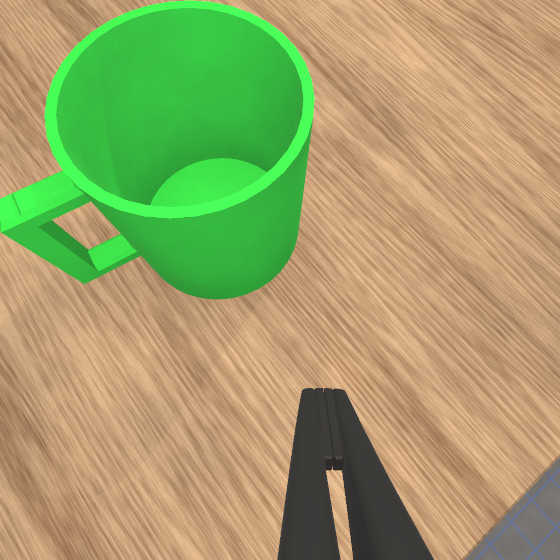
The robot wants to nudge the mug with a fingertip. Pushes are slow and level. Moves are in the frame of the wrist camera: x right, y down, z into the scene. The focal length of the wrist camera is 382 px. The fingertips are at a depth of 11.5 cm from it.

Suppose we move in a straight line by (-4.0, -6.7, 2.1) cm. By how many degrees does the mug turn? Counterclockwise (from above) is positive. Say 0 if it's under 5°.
0

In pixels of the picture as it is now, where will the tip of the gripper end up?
(204, 187)

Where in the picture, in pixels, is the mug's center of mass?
(196, 192)

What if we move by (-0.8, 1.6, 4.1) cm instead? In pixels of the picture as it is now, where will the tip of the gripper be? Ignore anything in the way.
(293, 401)

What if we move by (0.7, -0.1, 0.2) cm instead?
(346, 389)

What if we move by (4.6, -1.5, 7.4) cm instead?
(398, 319)

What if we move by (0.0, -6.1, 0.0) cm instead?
(323, 190)
